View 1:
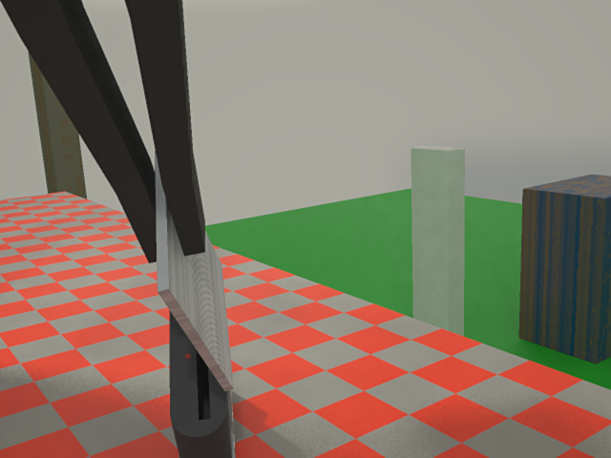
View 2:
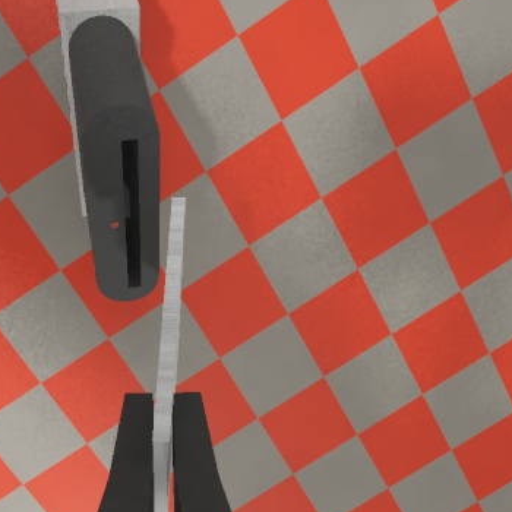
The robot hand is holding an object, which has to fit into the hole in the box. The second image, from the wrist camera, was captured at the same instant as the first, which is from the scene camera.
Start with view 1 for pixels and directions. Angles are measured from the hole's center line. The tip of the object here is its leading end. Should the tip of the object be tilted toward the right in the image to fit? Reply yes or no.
no
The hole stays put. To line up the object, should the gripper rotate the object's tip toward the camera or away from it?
Rotate the tip 4° toward the camera.
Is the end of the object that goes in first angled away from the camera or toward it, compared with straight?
away
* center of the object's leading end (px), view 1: (223, 323)
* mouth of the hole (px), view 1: (201, 355)
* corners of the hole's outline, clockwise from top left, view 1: (194, 300), (204, 299), (210, 418), (198, 420)
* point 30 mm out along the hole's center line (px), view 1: (194, 304)
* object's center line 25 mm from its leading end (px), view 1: (200, 283)
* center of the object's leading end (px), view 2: (176, 270)
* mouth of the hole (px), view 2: (132, 222)
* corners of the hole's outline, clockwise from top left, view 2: (121, 140), (137, 139), (141, 286), (128, 287)
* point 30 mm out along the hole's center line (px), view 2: (149, 304)
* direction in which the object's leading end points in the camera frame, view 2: [0.08, -0.84, 0.53]
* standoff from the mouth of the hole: 19.2 mm
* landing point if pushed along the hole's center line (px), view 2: (163, 221)
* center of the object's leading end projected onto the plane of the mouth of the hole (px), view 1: (226, 354)
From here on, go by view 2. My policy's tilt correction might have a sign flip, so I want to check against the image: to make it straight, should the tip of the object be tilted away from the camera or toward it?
The tip should be tilted away from the camera.
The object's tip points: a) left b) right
b
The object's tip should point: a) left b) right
a
